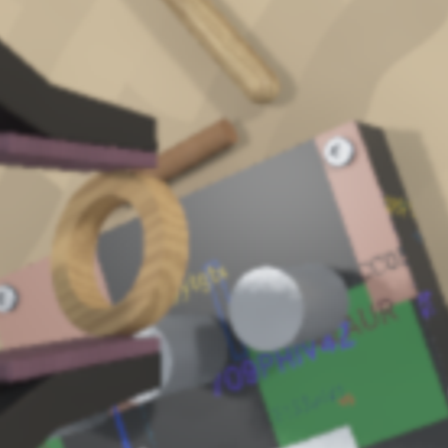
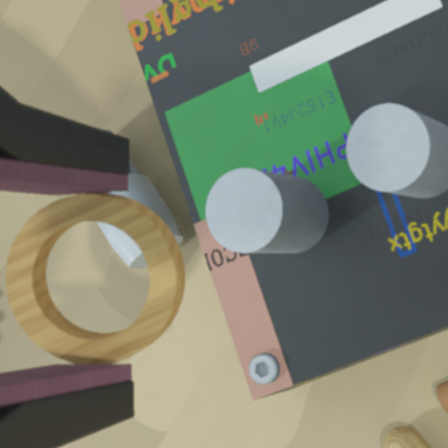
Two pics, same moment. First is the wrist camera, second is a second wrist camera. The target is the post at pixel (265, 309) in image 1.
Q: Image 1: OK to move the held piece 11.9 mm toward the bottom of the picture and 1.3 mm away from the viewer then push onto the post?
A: No. Swing the held piece's tail end 8° toward the bottom of the picture and 14° toward the viewer, pivoting on its leading end. Then make that move, and guide it straight on.
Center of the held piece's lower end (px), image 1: [131, 254]
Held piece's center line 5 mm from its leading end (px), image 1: [105, 251]
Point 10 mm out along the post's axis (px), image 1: [241, 313]
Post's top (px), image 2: [243, 210]
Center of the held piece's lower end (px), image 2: [103, 275]
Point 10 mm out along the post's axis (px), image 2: [218, 208]
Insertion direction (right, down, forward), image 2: [0.29, 0.04, 0.96]
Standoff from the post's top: 45.9 mm
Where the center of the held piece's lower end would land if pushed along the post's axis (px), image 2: [242, 271]
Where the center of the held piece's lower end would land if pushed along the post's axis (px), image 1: [266, 249]
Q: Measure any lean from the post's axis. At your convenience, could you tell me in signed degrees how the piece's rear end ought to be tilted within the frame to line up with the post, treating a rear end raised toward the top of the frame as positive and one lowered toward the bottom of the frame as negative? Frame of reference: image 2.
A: +6°
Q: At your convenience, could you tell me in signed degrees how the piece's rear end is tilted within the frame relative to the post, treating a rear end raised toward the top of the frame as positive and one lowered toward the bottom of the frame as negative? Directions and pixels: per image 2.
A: -6°
